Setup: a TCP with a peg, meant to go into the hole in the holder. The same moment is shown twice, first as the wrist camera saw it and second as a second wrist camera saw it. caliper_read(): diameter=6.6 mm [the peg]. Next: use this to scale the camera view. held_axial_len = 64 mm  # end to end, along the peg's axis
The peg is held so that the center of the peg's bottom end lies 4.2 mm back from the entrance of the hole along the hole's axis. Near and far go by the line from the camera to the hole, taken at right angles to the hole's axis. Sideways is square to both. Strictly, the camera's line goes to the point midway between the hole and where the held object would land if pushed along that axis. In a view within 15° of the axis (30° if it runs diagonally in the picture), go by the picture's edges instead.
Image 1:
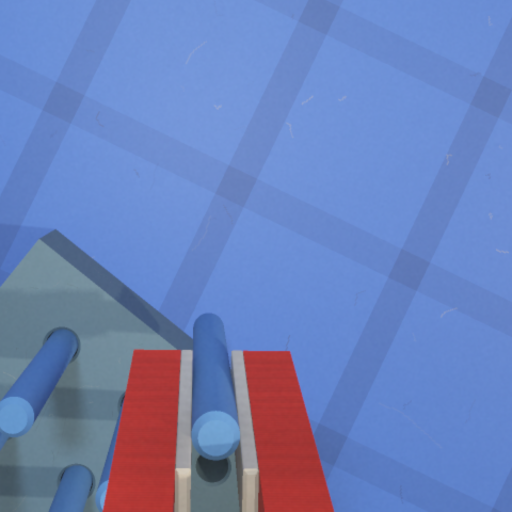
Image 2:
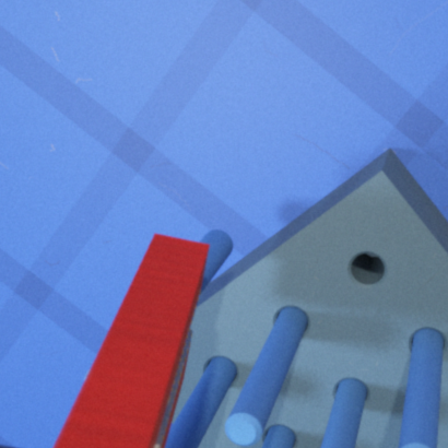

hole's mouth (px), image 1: (212, 467)
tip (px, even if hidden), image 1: (208, 327)
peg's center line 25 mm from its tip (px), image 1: (210, 358)
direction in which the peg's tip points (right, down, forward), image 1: [-0.01, 0.02, 1.00]
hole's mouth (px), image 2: (367, 270)
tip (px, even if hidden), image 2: (218, 243)
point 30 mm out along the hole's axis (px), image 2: (350, 328)
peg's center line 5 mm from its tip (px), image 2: (212, 251)
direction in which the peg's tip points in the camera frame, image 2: [0.16, -0.33, 0.93]
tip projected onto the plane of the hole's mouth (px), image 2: (224, 236)
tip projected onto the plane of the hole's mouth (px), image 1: (208, 322)
